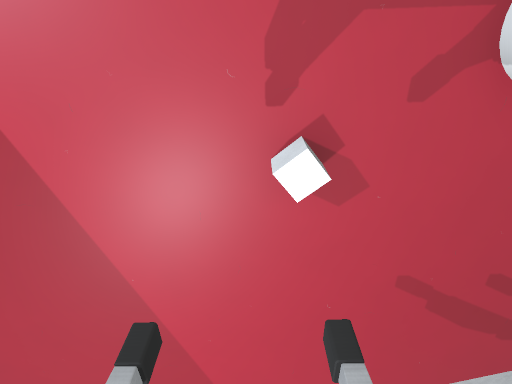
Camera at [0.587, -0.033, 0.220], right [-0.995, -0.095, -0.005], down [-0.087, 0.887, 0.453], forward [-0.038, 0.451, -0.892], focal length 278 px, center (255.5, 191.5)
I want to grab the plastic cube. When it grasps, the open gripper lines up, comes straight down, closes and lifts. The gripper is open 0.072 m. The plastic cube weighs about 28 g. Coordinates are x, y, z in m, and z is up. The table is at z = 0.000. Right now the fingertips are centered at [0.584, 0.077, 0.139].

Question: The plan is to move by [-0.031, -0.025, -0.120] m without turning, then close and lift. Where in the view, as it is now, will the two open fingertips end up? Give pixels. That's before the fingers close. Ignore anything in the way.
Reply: [244, 177] and [336, 174]

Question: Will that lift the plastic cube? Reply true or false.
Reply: true

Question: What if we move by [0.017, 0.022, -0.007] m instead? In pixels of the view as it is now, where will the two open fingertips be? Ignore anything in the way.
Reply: [132, 347] and [277, 345]

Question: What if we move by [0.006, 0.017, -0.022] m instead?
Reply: [163, 315] and [297, 313]

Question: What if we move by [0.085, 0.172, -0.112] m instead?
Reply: [122, 337] and [189, 336]

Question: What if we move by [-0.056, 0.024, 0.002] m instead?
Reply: [278, 376] and [428, 374]
